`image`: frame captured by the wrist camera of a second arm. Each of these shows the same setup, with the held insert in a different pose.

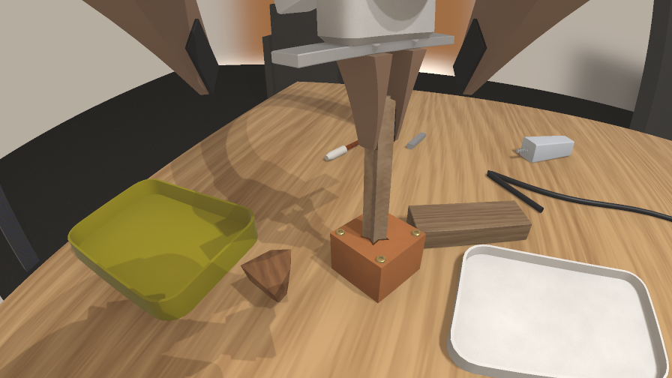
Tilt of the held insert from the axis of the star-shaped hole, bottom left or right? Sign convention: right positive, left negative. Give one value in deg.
0
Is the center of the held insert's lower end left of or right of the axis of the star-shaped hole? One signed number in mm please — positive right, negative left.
0.0
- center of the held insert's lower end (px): [374, 235]
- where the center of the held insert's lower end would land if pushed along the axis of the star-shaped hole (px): [374, 235]
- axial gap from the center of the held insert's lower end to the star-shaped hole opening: 0.1 mm

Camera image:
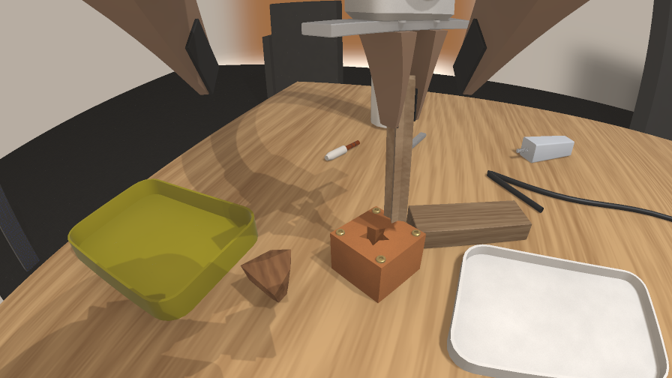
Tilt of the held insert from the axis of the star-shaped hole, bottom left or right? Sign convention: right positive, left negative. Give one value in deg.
1
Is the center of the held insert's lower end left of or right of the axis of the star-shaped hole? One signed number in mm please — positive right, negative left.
14.8
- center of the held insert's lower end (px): [396, 216]
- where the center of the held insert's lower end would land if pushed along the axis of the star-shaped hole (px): [395, 229]
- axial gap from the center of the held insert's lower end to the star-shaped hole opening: 12.0 mm

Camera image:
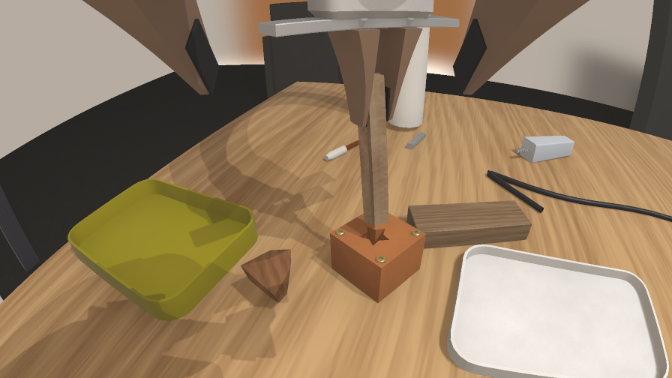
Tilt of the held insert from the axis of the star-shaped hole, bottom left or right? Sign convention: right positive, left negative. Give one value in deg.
4
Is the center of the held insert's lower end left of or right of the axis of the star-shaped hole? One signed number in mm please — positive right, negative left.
0.8
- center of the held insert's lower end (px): [376, 220]
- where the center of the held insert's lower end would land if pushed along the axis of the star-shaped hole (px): [375, 234]
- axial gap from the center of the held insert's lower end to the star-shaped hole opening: 13.4 mm

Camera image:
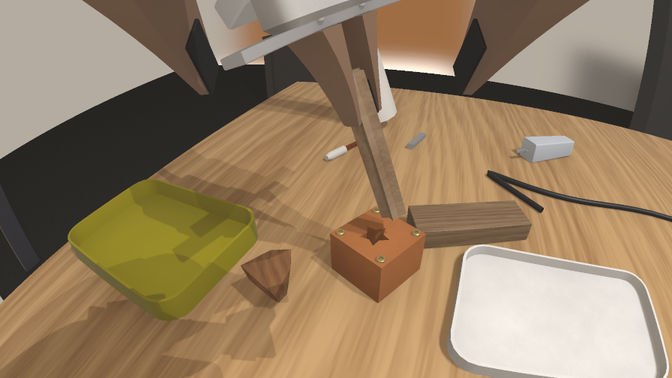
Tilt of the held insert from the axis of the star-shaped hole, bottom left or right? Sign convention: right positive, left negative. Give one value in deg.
17
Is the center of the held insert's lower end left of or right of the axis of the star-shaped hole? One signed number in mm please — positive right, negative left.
12.7
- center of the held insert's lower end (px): [394, 213]
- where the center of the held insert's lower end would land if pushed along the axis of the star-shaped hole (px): [391, 236]
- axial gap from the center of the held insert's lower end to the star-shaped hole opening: 20.9 mm

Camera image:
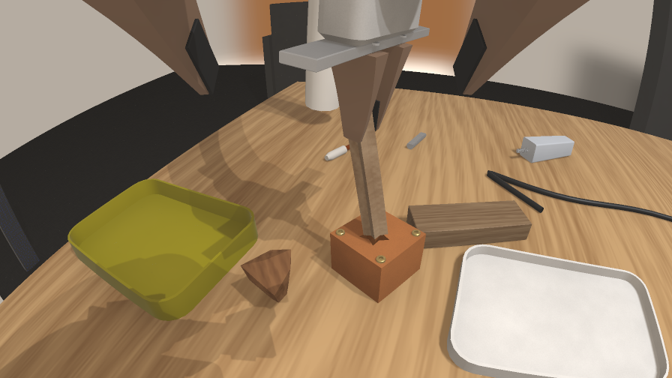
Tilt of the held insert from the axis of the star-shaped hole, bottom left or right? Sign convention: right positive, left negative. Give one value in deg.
10
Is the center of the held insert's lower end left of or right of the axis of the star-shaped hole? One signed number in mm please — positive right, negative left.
0.9
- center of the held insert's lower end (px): [376, 232]
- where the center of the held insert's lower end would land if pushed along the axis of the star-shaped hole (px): [375, 237]
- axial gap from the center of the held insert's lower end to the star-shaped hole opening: 4.9 mm
